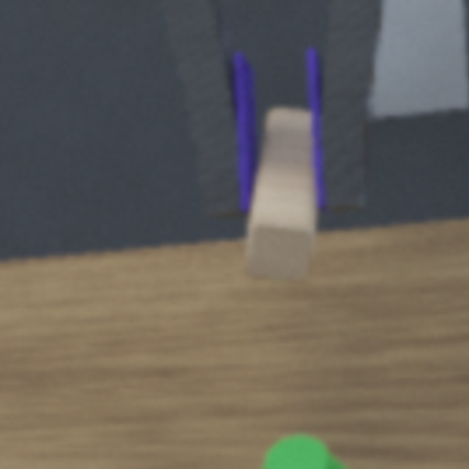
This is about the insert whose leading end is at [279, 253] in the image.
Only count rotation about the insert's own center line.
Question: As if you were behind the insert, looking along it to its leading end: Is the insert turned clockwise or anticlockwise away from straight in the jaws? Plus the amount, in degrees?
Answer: Anticlockwise, 11.9 degrees
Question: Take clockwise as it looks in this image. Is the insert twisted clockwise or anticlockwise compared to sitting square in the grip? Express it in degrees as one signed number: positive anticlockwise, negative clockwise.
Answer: -11.9
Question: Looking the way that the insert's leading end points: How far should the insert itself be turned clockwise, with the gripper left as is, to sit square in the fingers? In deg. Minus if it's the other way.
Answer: 11.9
